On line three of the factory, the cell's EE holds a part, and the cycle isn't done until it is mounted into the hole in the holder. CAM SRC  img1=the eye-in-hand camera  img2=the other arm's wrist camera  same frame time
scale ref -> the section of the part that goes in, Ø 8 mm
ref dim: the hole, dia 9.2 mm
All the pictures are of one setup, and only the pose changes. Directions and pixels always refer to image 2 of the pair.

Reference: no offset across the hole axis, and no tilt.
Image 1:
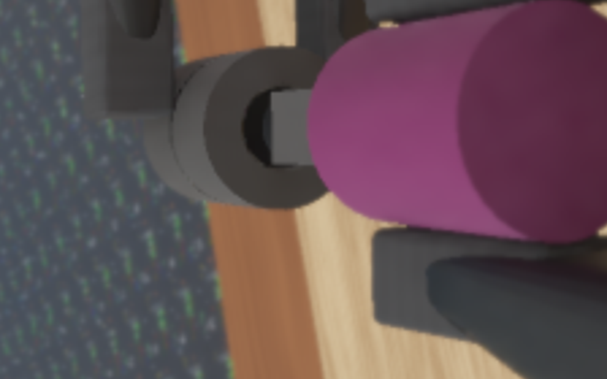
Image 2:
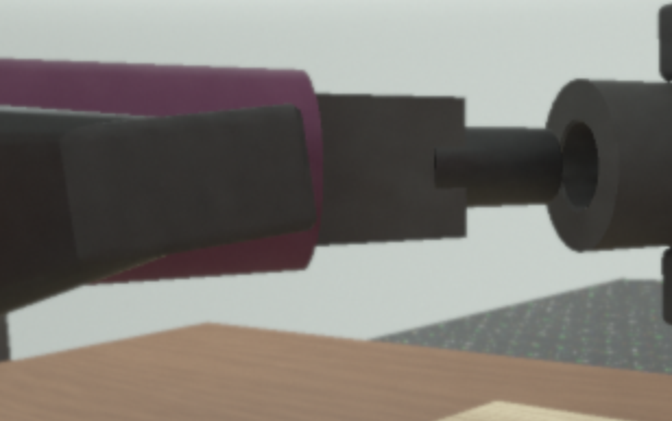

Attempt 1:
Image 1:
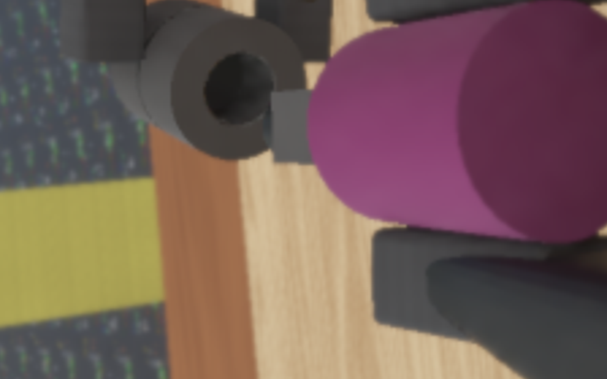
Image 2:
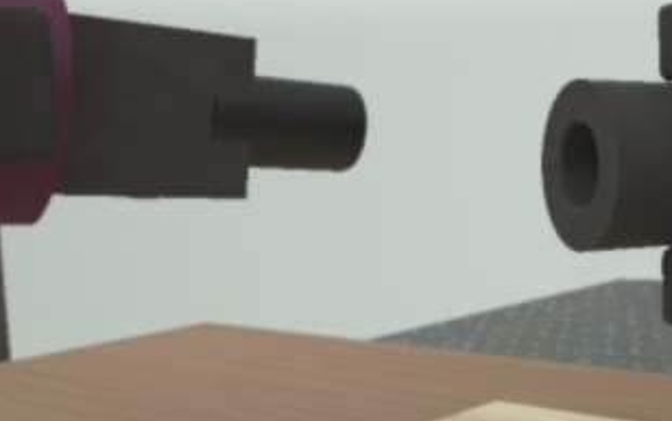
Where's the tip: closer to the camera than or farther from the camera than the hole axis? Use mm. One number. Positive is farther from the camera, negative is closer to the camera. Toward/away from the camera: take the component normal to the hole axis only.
0.2

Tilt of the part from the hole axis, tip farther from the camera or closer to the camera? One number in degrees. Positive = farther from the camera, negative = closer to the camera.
12

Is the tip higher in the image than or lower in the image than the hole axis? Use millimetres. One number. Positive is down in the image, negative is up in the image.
-3.7

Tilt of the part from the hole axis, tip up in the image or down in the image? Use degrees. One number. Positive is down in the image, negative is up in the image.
4
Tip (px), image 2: [347, 128]
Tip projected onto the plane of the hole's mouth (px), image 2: [576, 130]
